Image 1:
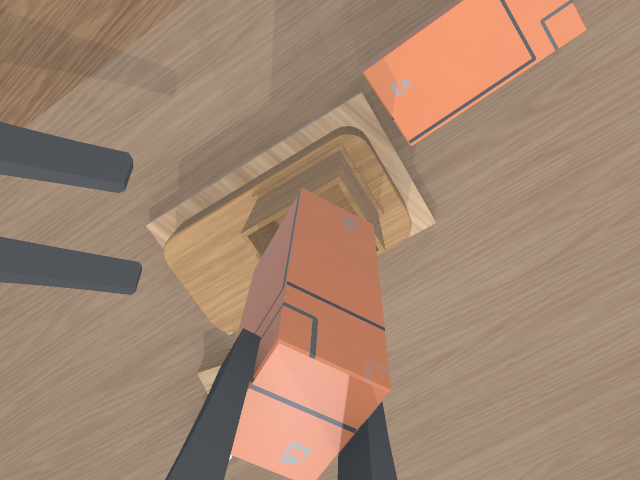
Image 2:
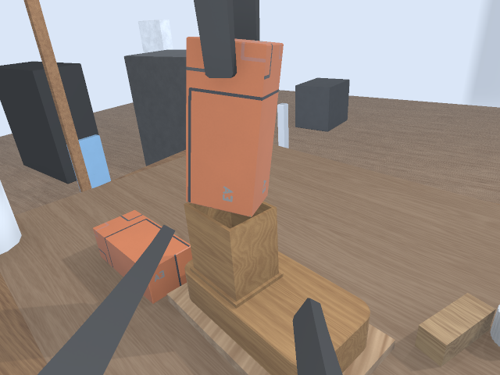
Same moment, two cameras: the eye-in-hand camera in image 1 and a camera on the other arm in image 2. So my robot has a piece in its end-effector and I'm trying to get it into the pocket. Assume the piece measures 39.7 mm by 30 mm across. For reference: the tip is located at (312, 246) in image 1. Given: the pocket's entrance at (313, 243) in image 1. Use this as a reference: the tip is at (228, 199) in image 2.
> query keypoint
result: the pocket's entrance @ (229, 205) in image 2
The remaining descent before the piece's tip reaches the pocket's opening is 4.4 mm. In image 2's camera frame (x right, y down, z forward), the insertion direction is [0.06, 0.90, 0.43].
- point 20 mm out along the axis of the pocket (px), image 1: (310, 263)
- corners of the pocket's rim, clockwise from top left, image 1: (247, 236), (337, 183), (378, 250), (290, 298)
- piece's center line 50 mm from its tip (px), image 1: (304, 327)
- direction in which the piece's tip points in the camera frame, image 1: [0.04, -0.47, 0.88]
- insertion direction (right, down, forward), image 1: [0.04, -0.35, 0.94]
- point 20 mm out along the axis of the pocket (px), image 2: (226, 175)
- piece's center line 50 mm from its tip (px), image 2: (232, 115)
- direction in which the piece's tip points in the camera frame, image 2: [-0.07, 0.91, 0.41]
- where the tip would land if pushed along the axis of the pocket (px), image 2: (228, 205)
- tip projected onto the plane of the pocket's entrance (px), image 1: (313, 242)

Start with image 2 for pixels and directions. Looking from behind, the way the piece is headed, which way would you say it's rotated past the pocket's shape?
Counterclockwise.

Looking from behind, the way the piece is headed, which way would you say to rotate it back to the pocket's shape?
Clockwise.

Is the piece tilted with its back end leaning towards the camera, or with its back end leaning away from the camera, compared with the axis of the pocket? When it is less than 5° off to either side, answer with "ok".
ok

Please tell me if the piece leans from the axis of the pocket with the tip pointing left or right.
left

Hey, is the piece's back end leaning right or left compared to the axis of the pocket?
right

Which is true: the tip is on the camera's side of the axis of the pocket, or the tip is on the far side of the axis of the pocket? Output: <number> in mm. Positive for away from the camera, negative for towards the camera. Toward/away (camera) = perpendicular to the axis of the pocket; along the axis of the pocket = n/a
0.0

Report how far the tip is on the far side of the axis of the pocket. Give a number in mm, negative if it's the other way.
0.0
